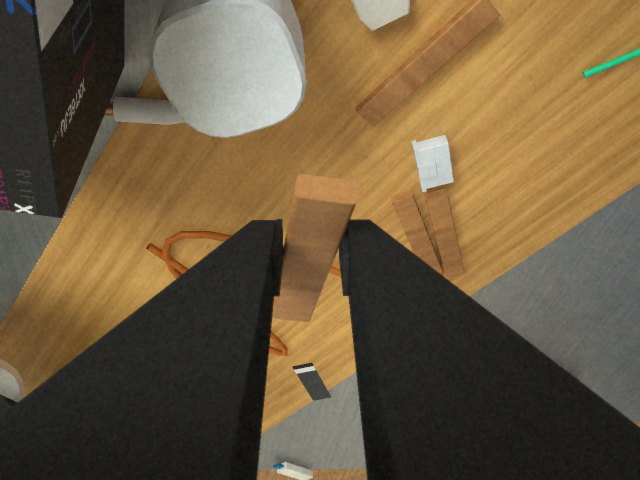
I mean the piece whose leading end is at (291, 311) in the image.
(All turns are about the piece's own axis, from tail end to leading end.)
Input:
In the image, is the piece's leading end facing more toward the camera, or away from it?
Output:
Away
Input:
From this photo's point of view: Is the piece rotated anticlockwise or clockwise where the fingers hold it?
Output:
Clockwise
